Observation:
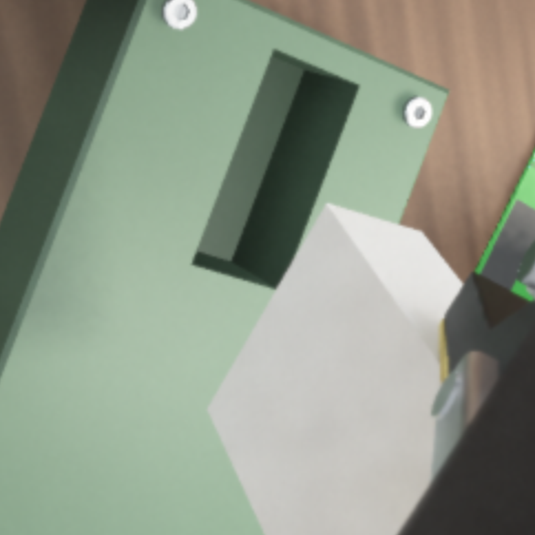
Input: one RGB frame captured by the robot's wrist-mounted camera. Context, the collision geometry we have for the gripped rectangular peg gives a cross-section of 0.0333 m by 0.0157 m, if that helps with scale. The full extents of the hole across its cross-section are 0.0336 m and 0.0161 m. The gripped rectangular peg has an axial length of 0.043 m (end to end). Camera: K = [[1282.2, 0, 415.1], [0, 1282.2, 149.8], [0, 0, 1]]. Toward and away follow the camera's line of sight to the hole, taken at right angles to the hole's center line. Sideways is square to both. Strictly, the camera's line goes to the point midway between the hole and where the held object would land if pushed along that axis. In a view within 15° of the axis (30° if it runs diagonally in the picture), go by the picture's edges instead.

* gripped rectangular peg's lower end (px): (314, 320)
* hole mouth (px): (277, 172)
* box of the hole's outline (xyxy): [190, 48, 360, 291]
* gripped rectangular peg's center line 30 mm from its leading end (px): (408, 475)
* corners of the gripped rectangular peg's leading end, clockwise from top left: (326, 203), (421, 231), (303, 425), (207, 409)
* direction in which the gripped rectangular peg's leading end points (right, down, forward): [-0.42, -0.49, 0.76]
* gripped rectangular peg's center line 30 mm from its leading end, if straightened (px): (441, 397)
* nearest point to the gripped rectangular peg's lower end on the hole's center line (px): (362, 208)
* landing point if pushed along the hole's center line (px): (234, 272)
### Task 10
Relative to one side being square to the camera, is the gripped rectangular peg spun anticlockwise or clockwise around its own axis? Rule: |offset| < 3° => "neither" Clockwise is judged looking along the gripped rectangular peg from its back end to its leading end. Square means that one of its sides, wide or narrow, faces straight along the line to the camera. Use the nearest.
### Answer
anticlockwise
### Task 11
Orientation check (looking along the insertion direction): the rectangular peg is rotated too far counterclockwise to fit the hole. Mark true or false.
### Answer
True
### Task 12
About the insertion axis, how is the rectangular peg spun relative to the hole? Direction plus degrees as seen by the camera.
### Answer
CCW 2°
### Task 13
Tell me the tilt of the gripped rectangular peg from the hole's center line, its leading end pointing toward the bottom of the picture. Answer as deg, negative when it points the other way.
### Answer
-19
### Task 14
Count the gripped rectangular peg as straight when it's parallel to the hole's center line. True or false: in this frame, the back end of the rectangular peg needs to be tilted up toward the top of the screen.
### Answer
True
